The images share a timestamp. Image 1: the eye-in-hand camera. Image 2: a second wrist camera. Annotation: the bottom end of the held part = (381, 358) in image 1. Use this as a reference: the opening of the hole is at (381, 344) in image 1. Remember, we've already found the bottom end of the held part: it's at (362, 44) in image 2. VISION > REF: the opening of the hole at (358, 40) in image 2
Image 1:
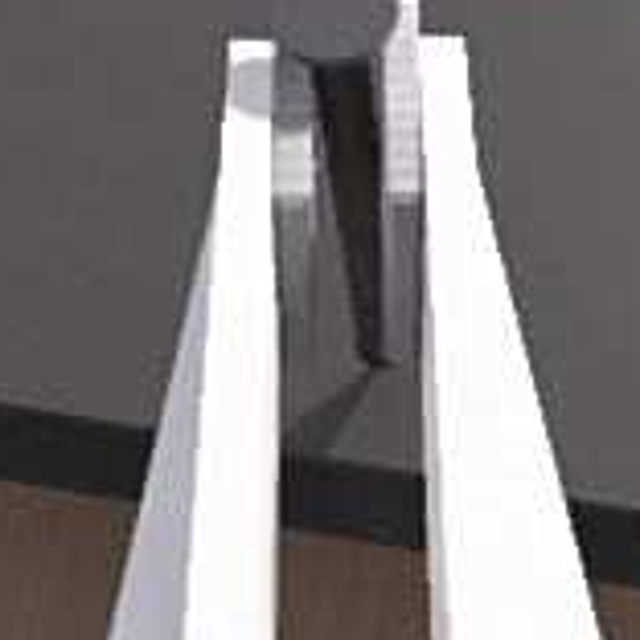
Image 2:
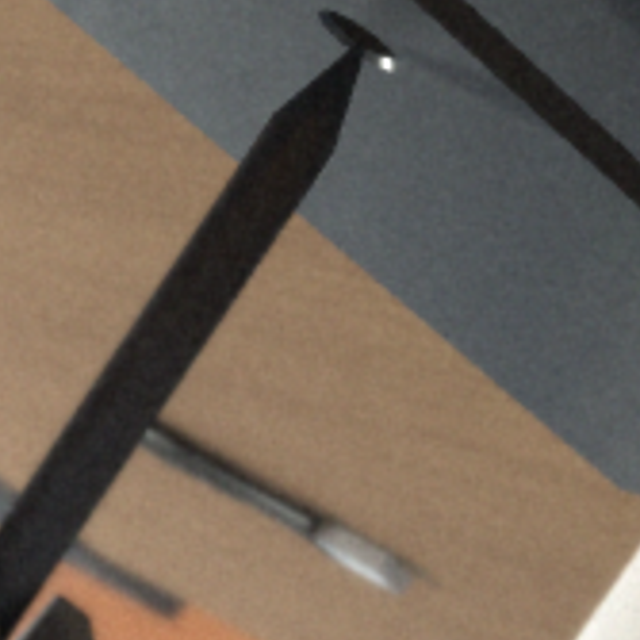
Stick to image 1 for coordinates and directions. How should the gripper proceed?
Tilt the held part's rear end 2° right, pivoting on its tip. Move the held part 1.6 mm to the far side. Then push it straight in.
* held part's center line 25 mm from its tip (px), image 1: (362, 218)
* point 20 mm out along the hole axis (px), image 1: (376, 233)
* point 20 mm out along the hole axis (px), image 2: (133, 352)
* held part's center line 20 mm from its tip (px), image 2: (145, 369)
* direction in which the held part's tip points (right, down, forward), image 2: [0.56, -0.83, 0.08]
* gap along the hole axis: 0.5 mm
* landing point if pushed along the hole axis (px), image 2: (368, 36)
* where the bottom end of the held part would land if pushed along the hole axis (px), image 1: (382, 361)

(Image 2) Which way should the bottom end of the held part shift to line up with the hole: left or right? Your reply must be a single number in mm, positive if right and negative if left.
-0.3

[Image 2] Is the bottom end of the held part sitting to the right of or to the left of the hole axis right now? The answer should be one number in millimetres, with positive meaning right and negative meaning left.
0.3
